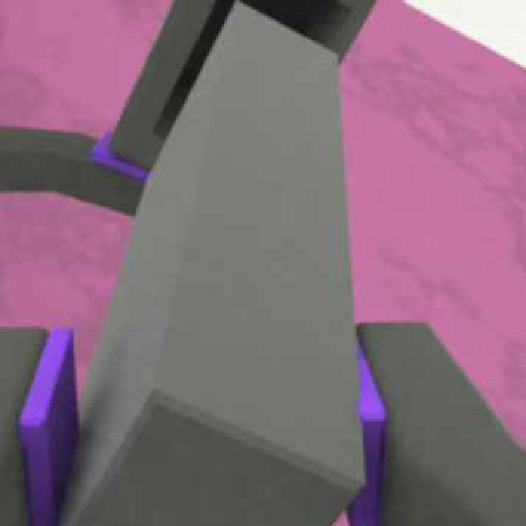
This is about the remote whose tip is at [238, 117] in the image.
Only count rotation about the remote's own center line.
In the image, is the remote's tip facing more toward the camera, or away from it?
away

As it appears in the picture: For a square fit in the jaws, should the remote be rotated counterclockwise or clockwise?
counterclockwise

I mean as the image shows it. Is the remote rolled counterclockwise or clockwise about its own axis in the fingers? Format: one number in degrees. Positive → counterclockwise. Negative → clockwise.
-27

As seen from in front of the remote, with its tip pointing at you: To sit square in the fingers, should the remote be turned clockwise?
yes
